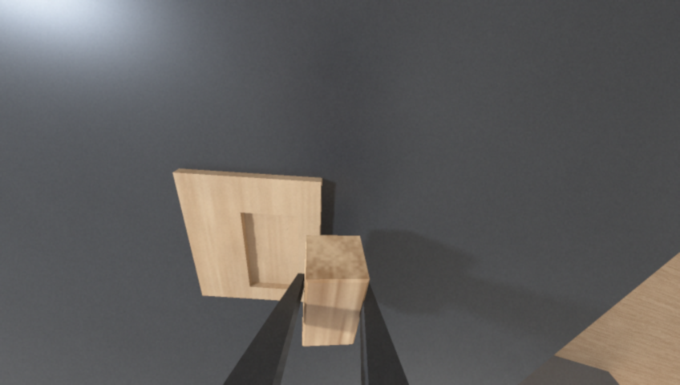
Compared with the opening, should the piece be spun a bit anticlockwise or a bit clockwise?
anticlockwise
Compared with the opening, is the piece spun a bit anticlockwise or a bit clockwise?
clockwise
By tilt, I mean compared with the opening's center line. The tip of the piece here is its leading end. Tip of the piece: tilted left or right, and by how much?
Left by 8°
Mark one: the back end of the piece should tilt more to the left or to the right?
left
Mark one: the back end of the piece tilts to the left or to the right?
right
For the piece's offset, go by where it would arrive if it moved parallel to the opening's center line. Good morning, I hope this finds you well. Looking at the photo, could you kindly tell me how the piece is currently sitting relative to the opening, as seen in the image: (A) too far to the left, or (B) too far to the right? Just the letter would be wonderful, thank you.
B
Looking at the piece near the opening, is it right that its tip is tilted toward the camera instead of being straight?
Yes
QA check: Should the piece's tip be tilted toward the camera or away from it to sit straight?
The tip should be tilted 5° away from the camera.
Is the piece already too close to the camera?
Yes
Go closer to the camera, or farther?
Farther.
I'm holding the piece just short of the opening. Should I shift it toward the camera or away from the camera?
I should shift it away from the camera.
